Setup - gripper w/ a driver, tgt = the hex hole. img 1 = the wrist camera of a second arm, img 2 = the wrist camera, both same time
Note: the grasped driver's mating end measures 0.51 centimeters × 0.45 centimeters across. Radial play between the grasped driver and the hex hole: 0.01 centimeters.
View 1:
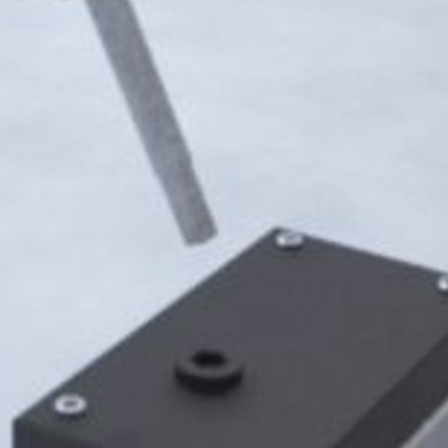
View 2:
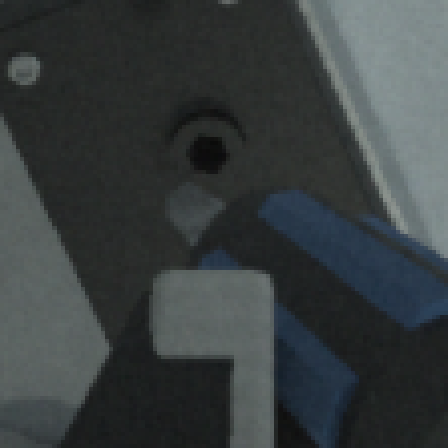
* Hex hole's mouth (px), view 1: (209,359)
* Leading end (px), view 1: (201,237)
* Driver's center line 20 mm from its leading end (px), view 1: (145,95)
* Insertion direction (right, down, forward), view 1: [-0.04, 0.88, 0.47]
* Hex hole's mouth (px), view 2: (207,154)
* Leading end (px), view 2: (187,205)
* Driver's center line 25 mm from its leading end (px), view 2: (241,254)
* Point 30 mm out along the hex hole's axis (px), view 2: (196,289)
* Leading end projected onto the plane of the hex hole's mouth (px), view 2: (195,127)
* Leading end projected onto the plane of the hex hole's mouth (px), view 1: (194,371)
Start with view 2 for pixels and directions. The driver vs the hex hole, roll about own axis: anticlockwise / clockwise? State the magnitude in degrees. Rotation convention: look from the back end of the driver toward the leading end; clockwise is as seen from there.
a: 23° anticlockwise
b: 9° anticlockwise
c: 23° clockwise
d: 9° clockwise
c
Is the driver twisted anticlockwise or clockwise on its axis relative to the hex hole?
Clockwise
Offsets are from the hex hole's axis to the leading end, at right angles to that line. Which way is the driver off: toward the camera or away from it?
Toward the camera, 3.4 mm.
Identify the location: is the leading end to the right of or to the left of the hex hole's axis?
Left
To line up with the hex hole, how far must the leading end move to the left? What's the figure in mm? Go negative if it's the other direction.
-1.8
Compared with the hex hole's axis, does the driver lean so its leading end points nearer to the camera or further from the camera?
Further
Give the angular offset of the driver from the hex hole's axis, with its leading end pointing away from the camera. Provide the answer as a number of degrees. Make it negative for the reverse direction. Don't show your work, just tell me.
19
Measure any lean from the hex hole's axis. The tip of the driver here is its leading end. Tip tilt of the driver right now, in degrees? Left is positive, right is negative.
+13°
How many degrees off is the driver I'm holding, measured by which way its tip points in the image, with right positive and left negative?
-13°
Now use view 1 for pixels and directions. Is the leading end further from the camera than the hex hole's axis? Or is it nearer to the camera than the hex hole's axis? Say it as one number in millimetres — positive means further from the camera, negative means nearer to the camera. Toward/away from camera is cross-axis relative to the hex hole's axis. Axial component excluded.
-3.4
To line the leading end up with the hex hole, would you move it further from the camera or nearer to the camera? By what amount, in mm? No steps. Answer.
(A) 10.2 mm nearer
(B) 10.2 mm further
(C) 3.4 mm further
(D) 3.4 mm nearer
C
